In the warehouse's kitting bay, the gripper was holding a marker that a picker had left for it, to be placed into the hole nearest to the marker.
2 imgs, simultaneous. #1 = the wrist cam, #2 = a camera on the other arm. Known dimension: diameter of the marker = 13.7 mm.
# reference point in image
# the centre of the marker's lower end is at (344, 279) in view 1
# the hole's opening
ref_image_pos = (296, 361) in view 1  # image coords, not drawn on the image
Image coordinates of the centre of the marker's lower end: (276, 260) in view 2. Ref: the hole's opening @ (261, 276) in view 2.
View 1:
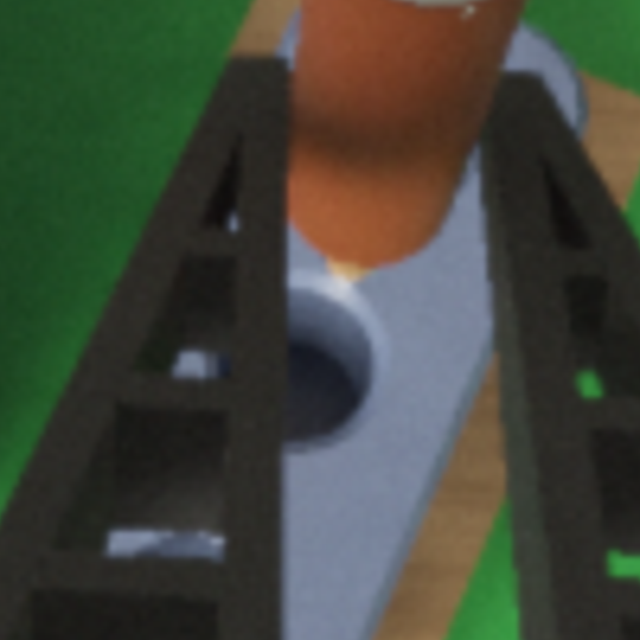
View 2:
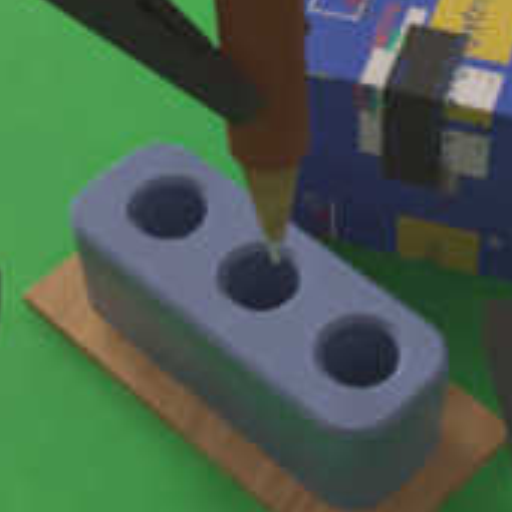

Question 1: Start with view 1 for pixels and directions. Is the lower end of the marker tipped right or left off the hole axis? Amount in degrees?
0°
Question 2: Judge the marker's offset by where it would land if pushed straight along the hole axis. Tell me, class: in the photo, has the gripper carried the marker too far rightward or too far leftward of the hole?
It has carried it too far rightward.
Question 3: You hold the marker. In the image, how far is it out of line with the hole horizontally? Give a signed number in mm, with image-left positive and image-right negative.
-3.8 mm
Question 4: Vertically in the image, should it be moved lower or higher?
Lower
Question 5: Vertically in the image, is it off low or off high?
High
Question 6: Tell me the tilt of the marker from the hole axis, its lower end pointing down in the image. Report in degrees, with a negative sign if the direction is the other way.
0
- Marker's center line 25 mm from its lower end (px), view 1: (362, 205)
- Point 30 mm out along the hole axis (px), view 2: (253, 172)
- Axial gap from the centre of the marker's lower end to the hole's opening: 11.6 mm
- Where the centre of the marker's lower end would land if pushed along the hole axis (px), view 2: (278, 298)
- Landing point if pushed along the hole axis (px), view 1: (337, 308)
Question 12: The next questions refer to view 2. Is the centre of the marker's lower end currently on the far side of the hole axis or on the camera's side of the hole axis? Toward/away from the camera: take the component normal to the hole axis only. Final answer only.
Camera's side
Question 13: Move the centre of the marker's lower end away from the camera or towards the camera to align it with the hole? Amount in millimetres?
5.6 mm away
